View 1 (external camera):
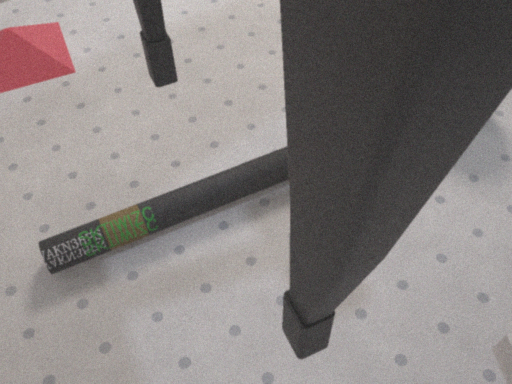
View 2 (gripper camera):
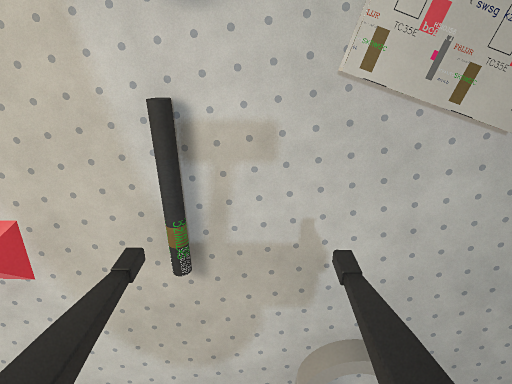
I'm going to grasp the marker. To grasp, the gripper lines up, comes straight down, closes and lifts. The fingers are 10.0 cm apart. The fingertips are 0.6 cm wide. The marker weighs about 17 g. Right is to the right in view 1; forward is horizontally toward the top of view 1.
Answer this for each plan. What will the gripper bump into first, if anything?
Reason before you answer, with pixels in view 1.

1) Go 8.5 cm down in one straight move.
Path of the gripper's tip: (220, 182) to (235, 305)
Height above the table: 8.4 cm to -0.1 cm
After 6.9 cm, a finger hits the marker at (194, 189).
Answer: The marker
